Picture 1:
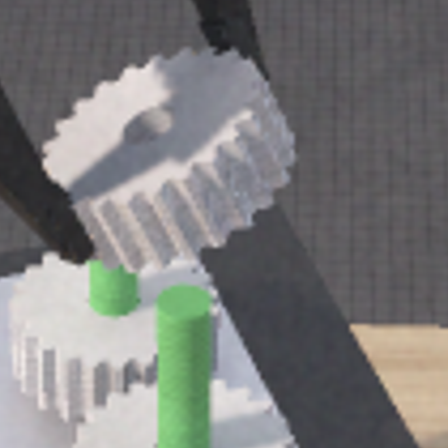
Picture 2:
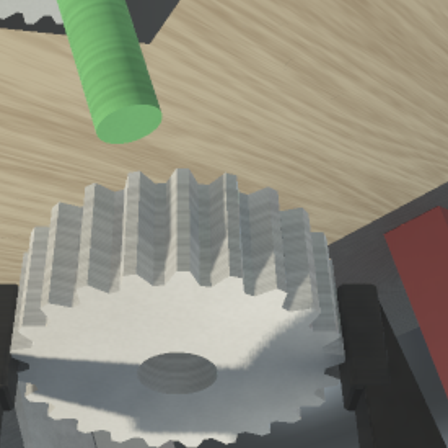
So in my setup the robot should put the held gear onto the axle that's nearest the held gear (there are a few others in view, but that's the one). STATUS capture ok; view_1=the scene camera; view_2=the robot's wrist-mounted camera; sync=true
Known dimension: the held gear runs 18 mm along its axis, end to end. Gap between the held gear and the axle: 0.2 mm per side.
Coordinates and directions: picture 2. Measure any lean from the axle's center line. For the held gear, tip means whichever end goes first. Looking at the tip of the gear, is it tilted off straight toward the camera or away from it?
Away
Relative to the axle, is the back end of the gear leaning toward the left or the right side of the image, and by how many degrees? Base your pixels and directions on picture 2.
Toward the left side, 14 degrees
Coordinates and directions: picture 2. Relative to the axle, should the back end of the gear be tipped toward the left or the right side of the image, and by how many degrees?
Toward the right side, 14 degrees
